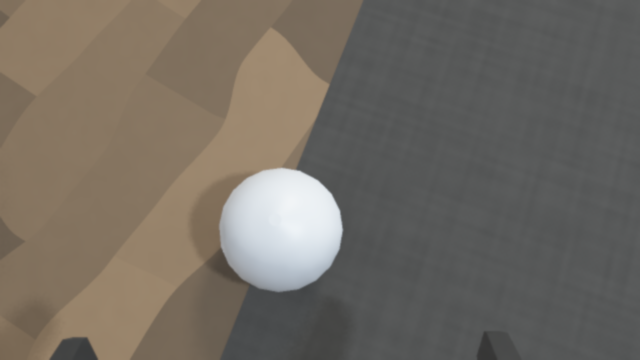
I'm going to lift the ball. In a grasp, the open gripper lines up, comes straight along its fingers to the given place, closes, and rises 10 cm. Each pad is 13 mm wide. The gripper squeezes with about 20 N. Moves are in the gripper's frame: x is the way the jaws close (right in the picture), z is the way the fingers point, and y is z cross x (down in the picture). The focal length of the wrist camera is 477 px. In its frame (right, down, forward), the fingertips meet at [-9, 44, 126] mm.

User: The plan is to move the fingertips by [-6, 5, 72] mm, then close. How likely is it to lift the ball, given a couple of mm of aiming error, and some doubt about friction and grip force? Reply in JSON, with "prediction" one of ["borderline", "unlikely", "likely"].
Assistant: {"prediction": "likely"}
